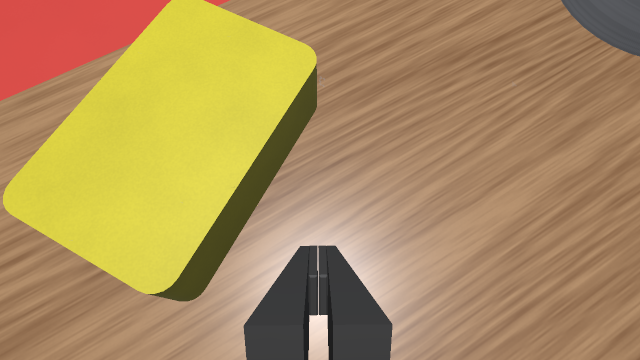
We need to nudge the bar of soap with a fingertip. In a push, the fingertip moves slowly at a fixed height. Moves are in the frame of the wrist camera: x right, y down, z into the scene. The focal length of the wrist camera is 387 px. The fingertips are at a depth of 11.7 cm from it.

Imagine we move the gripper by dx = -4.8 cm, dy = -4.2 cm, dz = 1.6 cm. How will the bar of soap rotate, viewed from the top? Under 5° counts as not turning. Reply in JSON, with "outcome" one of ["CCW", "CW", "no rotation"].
{"outcome": "no rotation"}
